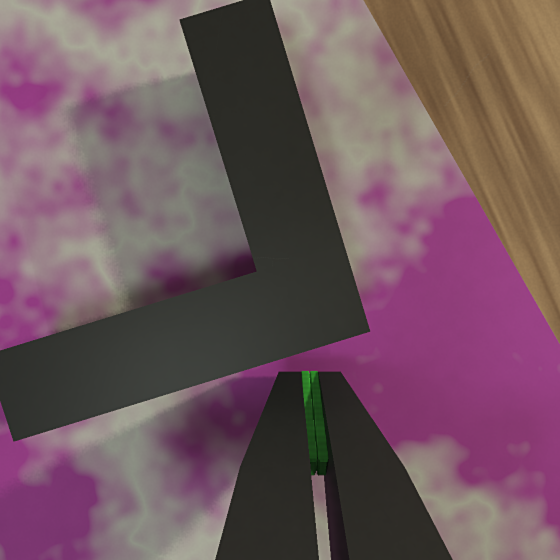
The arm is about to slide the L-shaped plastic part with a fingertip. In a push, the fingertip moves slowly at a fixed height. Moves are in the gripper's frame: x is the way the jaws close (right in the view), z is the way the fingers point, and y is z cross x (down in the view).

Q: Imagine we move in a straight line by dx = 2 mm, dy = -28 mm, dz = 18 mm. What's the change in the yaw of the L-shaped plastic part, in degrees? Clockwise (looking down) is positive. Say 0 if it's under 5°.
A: -20

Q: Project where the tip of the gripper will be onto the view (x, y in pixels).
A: [316, 264]

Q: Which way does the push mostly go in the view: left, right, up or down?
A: up

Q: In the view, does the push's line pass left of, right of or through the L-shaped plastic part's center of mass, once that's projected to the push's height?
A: Right of it

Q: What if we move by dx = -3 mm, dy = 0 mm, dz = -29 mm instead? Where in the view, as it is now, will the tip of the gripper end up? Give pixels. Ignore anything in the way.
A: [305, 475]
